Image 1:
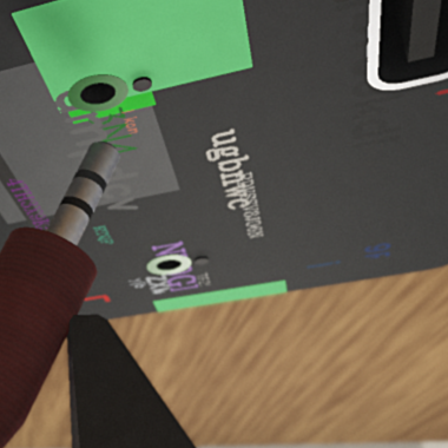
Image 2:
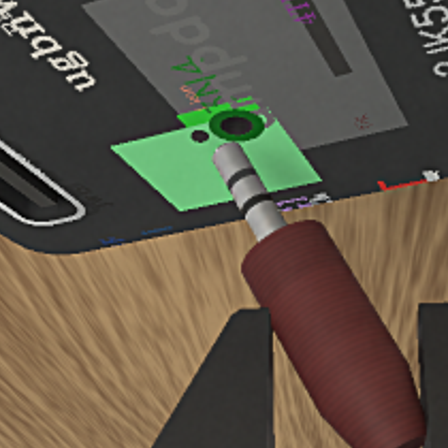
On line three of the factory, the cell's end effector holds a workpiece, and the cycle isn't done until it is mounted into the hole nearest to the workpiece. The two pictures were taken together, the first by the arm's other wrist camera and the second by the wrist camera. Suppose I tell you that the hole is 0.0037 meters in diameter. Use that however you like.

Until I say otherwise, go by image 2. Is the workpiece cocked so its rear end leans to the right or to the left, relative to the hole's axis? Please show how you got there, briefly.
Tip at (224, 150)
30 mm back along its center line: (359, 380)
If it were straight, that would be at (217, 418)
The difference has a component of 140.4 px to the right
At about 10.4 px/mm, that's 140.4 / 10.4 = 13.5 mm
Its rear end leans asin(13.5 / 30) = 27° that way, so its tip points to the left
Answer: Right
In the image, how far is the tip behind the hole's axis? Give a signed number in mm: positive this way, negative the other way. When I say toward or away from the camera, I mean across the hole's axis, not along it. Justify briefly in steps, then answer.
Image 2: tip at (224, 150), hole at (236, 125)
Image 1: tip at (106, 148), hole at (97, 93)
Let g be the gap along the axis, d the offset away from image 2's camera, and s the offset to the right in image 2
s ≈ -1.3 mm
In image 2 it looks 2.6 mm out along the axis: 0.83 g + 0.56 d = 2.6
In image 1 it looks 5.8 mm out along the axis: 0.81 g - 0.57 d - 0.16 s = 5.8
Solving: g = 5.0 mm, d = -2.7 mm
Answer: -2.7
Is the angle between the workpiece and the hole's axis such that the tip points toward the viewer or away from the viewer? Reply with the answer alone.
Away
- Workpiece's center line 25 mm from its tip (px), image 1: (6, 347)
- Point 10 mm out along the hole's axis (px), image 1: (104, 174)
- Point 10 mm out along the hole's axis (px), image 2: (235, 203)
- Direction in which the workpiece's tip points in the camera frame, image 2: [-0.46, -0.81, 0.37]
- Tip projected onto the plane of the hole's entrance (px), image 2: (225, 110)
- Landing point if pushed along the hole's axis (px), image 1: (103, 109)
